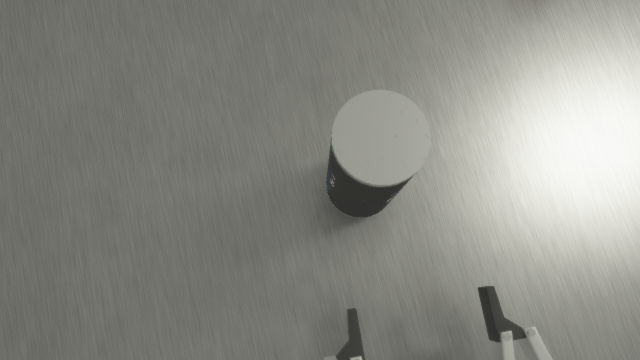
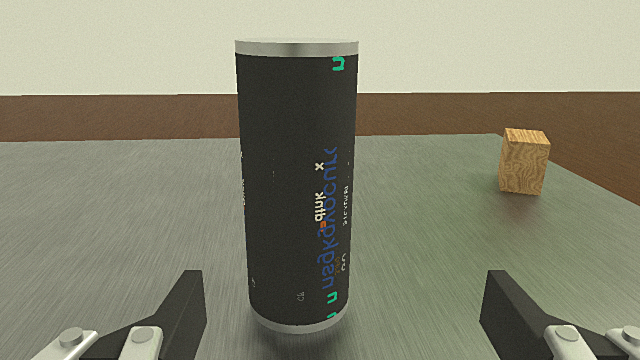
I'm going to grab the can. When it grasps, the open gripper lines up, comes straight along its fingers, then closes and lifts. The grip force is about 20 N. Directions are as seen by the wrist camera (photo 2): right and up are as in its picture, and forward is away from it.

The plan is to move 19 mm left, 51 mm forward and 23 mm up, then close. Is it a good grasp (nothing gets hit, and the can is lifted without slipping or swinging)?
No.
